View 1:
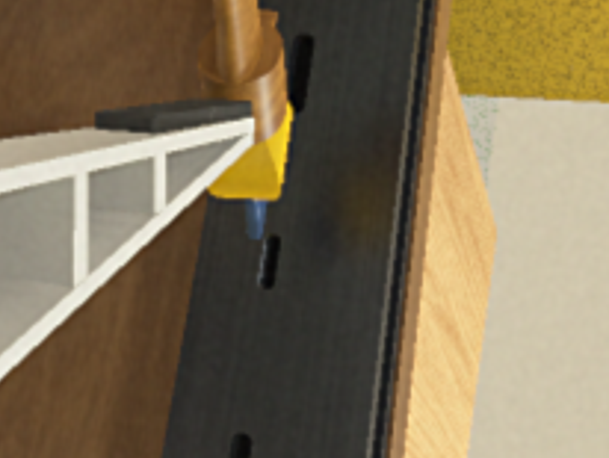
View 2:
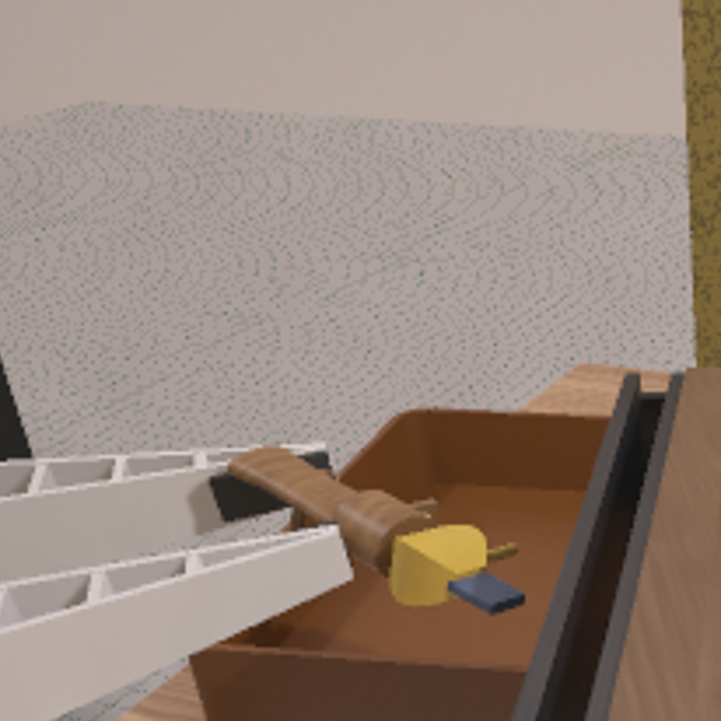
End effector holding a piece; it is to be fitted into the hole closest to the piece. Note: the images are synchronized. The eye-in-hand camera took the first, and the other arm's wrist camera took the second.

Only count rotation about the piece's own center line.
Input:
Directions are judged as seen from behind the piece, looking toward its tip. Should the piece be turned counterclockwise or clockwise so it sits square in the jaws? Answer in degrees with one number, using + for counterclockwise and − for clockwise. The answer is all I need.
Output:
1.6
